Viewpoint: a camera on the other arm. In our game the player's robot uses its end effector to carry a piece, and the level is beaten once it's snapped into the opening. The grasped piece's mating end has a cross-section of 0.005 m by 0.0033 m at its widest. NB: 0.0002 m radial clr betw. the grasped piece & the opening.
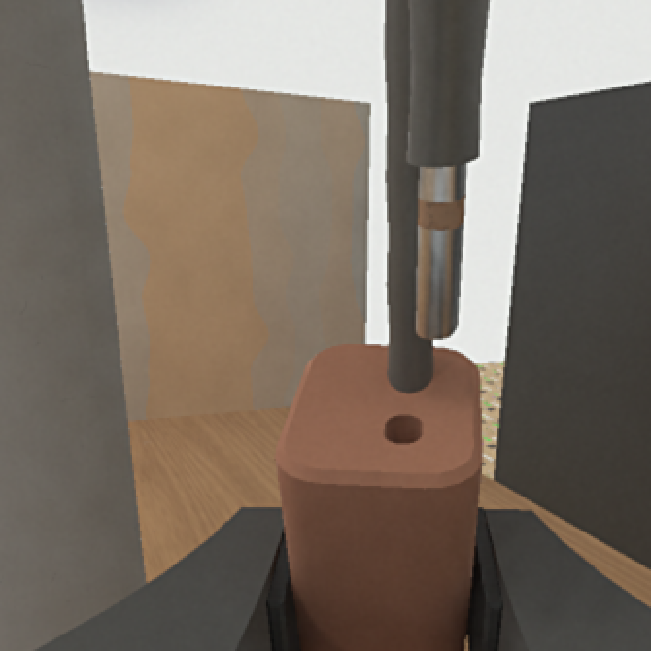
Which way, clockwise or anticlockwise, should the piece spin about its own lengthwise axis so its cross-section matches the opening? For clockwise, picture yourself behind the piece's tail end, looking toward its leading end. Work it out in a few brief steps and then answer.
Across its leading end, its midline runs from (419, 328) to (455, 332)
Matched to the opening, that would run from (418, 329) to (455, 330)
So it's rolled about 14° clockwise
=> Anticlockwise
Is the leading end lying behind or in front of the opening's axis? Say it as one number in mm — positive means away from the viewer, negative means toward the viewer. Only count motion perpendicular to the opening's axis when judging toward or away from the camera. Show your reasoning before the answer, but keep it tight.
Leading end at (437, 330), opening at (403, 429)
Gap along the axis ≈ 10.8 mm
Pushed straight in, it lands at (433, 431)
Its miss has a component of 2.2 px toward the viewer
Scale that way ≈ 5.47 px/mm
Offset = 2.2 / 5.47 = 0.4 mm
=> -0.4
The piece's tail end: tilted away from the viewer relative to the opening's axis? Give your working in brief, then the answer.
If it were straight, the piece would be seen about 65° from end-on
It's seen about 69° from end-on
Its tail end leans 69 - 65 = 4° away from the viewer, so its leading end points toward the viewer
=> Yes
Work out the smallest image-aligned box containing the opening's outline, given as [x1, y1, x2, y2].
[383, 414, 422, 444]
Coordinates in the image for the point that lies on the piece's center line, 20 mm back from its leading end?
(447, 66)
